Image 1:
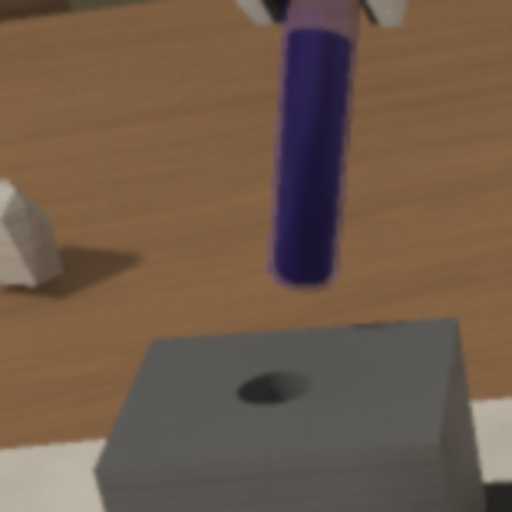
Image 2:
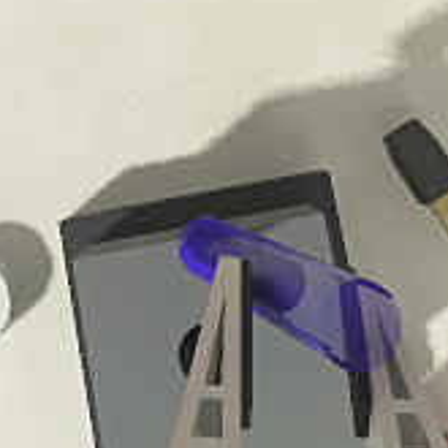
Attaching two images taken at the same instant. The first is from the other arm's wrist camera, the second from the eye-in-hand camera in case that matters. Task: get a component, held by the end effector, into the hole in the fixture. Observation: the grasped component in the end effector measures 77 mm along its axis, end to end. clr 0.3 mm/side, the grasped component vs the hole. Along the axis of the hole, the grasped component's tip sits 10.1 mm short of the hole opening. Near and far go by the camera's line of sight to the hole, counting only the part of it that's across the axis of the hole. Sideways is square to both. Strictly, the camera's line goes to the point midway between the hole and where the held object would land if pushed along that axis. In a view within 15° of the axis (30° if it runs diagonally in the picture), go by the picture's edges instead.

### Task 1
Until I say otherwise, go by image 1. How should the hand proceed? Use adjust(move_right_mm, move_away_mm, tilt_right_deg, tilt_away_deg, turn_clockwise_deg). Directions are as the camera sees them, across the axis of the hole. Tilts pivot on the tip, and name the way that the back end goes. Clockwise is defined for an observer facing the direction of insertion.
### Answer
adjust(-8.0, -20.0, -13, 9, 0)
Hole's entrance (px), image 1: (275, 387)
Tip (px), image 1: (303, 276)
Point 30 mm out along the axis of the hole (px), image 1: (238, 215)
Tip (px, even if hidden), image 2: (205, 246)
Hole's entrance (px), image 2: (208, 355)
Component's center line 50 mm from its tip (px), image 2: (291, 290)
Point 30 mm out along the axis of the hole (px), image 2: (209, 385)
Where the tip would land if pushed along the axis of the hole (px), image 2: (205, 242)
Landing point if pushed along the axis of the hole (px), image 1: (313, 330)
